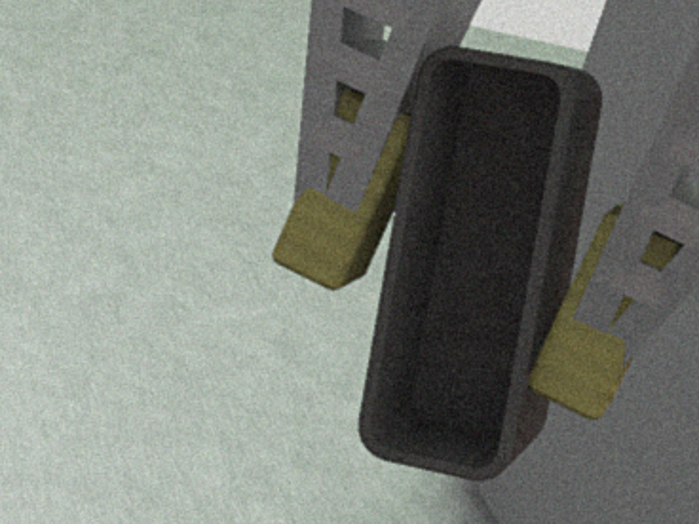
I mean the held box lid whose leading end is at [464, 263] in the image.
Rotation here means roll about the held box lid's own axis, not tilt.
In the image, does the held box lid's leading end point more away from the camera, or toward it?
Toward
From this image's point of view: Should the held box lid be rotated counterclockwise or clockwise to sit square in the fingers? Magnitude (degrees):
Clockwise, 15°
